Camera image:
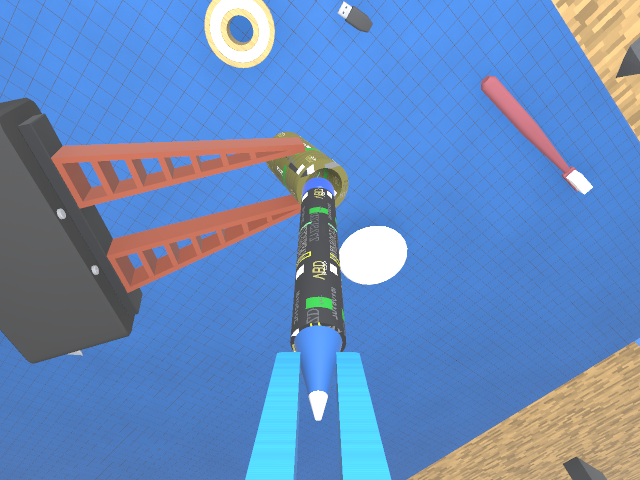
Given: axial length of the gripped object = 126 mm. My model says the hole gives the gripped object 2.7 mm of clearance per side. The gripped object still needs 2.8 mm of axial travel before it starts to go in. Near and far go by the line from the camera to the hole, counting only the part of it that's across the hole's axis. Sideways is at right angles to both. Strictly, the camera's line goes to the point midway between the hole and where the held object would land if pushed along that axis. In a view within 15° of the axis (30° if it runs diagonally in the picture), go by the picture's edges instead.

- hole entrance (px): [323, 188]
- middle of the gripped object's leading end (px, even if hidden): [318, 191]
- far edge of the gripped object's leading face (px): [327, 201]
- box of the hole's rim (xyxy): [303, 168, 342, 207]
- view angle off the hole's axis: 31°
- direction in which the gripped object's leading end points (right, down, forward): [0.00, -0.55, 0.83]
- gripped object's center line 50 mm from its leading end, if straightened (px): [363, 235]
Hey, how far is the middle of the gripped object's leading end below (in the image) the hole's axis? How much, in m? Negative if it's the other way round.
0.0030
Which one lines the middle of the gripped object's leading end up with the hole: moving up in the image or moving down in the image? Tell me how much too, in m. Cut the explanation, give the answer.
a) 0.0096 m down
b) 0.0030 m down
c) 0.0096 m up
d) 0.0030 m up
d
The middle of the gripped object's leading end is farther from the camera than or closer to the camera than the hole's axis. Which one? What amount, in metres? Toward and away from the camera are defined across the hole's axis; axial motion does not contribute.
closer, 0.0025 m
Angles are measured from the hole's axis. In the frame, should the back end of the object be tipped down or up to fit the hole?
up
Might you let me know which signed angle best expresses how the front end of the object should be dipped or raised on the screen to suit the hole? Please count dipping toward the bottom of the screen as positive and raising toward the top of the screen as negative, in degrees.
+18°
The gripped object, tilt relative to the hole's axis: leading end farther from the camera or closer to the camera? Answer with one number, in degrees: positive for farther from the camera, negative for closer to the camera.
13
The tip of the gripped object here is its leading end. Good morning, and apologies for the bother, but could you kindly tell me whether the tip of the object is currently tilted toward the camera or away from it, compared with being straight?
Away
